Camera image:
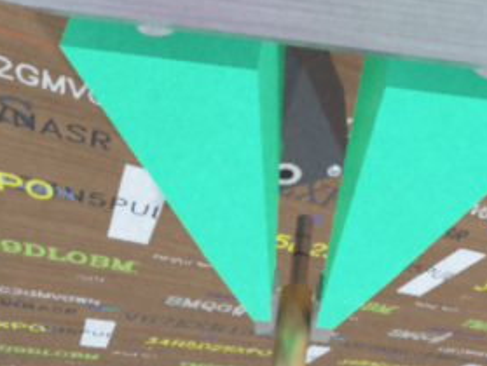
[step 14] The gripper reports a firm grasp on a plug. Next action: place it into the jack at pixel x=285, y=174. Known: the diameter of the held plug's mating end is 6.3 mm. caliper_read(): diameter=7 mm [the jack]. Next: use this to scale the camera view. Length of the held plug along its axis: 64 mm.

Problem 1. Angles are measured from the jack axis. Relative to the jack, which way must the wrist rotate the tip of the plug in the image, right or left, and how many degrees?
Left, 8.2 degrees
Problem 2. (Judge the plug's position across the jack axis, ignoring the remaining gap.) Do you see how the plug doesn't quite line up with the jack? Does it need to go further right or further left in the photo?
It needs to go further left.
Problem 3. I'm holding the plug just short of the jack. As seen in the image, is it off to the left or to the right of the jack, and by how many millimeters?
To the right, 7 mm
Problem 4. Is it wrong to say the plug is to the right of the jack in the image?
No
